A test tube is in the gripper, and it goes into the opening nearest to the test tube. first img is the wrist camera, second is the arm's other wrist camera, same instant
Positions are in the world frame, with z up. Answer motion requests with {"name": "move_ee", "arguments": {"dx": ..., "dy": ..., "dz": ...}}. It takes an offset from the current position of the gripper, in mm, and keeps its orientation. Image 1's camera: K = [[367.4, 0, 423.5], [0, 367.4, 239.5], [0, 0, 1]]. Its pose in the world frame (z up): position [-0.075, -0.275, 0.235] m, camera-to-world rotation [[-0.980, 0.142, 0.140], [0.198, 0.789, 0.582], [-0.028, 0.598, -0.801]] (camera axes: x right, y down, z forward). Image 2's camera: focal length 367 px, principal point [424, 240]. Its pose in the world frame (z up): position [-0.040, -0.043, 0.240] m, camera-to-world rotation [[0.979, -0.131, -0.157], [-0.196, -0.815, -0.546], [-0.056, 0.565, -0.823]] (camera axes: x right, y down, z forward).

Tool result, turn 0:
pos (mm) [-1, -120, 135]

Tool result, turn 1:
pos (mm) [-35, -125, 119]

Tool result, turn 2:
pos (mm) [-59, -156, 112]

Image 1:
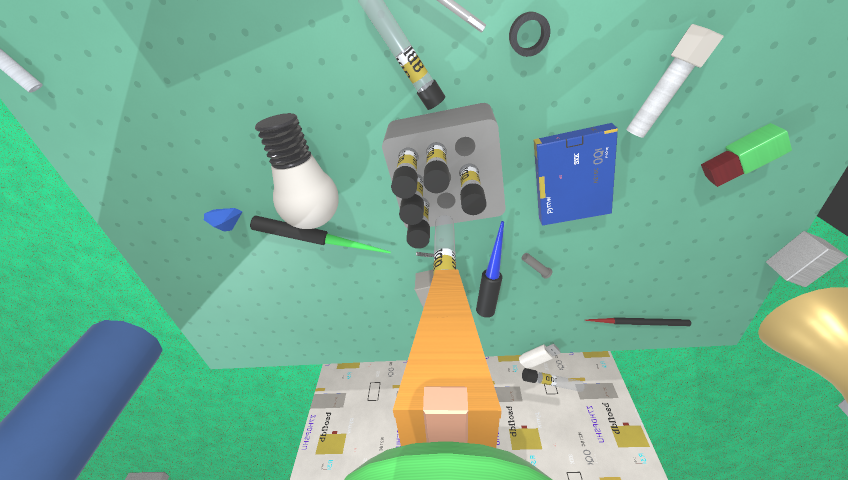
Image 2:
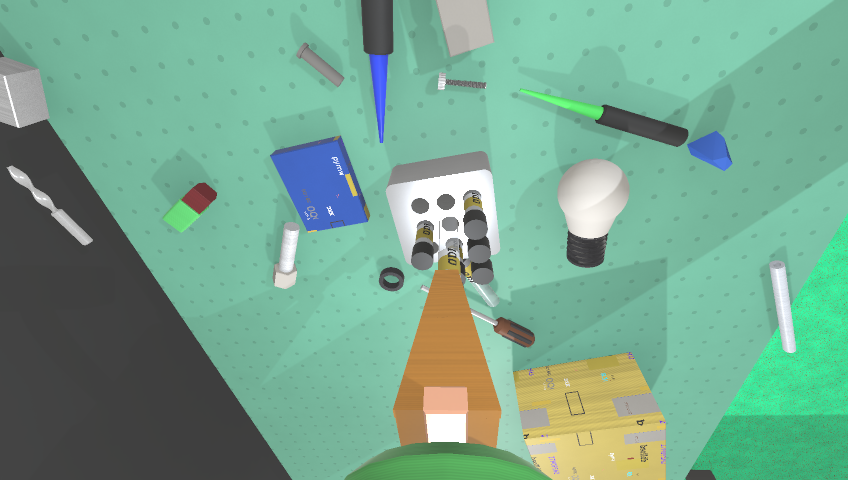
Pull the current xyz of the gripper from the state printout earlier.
[-59, -156, 112]
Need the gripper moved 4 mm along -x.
{"name": "move_ee", "arguments": {"dx": -4, "dy": 0, "dz": 0}}
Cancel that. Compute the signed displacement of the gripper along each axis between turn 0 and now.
[-58, -36, -23]
